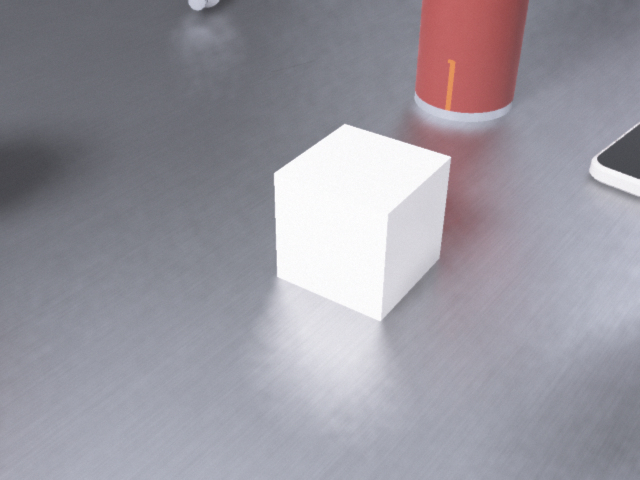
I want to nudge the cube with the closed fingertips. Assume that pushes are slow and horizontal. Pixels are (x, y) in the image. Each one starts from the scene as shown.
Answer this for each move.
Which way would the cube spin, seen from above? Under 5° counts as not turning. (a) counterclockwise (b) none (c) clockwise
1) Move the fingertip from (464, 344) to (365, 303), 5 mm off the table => c
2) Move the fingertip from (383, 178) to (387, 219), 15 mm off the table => c
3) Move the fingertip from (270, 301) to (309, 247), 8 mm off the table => c
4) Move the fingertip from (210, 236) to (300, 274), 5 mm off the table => a
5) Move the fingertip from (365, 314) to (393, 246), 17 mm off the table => a
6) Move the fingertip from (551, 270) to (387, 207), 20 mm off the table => a
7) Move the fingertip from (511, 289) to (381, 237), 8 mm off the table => a
